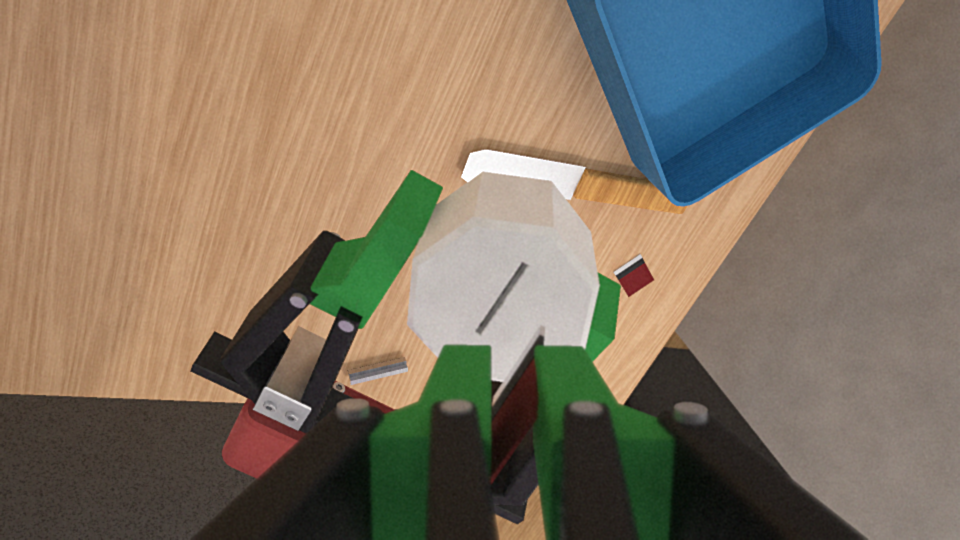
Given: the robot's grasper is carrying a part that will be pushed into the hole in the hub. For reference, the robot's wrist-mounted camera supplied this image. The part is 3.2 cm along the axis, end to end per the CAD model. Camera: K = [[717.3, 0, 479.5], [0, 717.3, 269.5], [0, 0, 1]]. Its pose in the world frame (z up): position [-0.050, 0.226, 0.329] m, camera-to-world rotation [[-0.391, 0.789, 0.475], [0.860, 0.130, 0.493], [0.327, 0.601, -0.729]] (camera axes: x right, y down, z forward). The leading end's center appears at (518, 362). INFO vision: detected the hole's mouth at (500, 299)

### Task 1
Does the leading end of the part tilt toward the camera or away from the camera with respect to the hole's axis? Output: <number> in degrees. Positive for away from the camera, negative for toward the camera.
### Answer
1.5
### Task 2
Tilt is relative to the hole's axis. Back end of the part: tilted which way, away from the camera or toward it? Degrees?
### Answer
Toward the camera, 1.5°
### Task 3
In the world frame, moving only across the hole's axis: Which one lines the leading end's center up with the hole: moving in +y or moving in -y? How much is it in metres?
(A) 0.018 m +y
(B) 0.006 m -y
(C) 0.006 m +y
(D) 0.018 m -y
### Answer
B
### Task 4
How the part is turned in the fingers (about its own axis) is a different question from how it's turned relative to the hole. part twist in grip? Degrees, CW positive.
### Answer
+27.0°
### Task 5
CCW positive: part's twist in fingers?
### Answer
-27.0°
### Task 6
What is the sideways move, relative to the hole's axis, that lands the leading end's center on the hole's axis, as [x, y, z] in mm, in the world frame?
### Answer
[-4.4, -6.3, -3.2]
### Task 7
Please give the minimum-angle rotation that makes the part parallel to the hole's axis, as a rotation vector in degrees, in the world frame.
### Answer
[-3, 0, 0]
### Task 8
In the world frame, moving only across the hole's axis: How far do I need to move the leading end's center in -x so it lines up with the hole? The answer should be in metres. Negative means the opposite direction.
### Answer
0.004
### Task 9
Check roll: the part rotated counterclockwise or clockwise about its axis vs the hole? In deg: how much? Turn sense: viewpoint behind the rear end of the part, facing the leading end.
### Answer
Counterclockwise, 2.7 degrees
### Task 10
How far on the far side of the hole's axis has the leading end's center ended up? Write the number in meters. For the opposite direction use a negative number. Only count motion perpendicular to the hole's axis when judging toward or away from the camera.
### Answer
0.007
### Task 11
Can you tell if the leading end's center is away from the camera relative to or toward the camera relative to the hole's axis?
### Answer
Away
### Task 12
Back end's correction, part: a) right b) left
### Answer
a
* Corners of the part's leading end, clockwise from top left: (540, 324), (545, 327), (498, 398), (493, 396)
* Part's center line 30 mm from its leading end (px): (507, 452)
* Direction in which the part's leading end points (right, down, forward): [0.12, -0.43, 0.89]
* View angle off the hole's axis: 30.0 degrees
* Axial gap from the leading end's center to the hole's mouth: 0.016 m
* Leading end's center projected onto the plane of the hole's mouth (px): (520, 325)
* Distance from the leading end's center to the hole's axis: 0.008 m
